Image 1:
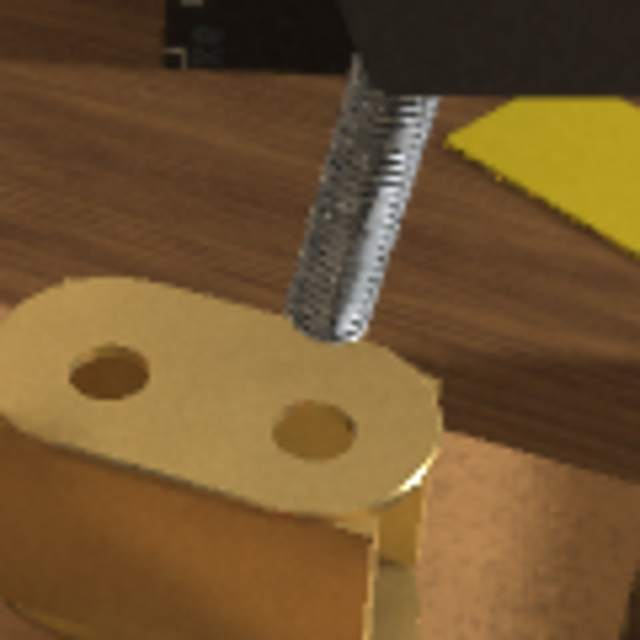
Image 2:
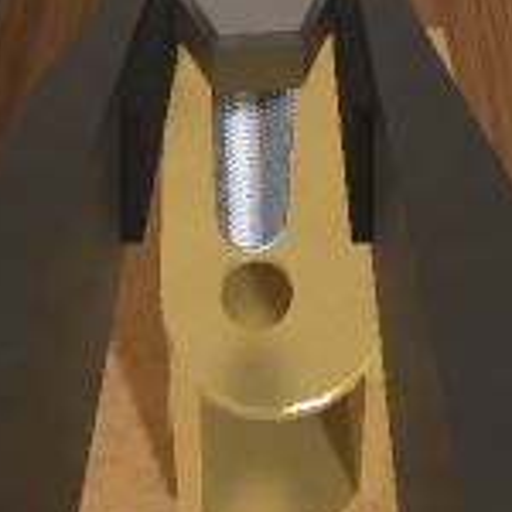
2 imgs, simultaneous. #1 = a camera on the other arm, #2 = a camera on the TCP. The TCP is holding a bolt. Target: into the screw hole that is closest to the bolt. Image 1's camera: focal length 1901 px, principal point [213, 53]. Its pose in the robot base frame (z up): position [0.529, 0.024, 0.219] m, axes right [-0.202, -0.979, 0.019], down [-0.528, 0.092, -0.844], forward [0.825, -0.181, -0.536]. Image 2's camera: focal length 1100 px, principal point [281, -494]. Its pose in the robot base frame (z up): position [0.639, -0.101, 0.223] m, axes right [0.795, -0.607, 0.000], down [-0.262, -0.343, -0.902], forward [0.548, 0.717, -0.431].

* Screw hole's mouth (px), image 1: [313, 430]
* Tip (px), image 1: [325, 317]
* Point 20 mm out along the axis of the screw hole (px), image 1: [321, 303]
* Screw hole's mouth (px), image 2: [256, 290]
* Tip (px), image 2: [252, 213]
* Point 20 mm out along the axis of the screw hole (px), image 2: [254, 200]
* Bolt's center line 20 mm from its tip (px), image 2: [253, 140]
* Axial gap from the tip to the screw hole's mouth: 18.5 mm
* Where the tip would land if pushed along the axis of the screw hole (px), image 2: [253, 295]
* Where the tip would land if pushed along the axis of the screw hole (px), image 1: [317, 434]
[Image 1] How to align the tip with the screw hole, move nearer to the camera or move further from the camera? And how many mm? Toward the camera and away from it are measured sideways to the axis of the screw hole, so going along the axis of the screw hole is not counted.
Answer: Further, 0.6 mm
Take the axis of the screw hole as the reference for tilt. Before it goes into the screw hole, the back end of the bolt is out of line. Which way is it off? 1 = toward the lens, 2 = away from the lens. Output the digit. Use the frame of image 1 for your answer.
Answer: 1
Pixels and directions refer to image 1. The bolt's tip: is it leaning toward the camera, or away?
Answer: away
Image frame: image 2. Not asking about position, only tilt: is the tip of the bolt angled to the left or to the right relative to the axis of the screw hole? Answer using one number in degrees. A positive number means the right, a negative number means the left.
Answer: -1
